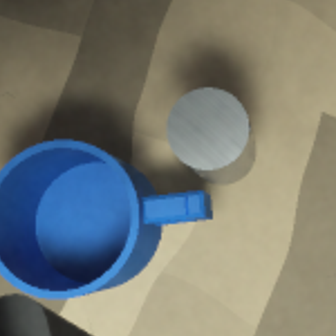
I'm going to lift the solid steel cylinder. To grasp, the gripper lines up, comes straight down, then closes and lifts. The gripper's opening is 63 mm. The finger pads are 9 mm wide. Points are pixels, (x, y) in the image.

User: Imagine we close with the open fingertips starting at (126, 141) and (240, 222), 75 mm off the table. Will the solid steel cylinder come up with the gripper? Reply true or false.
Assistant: false
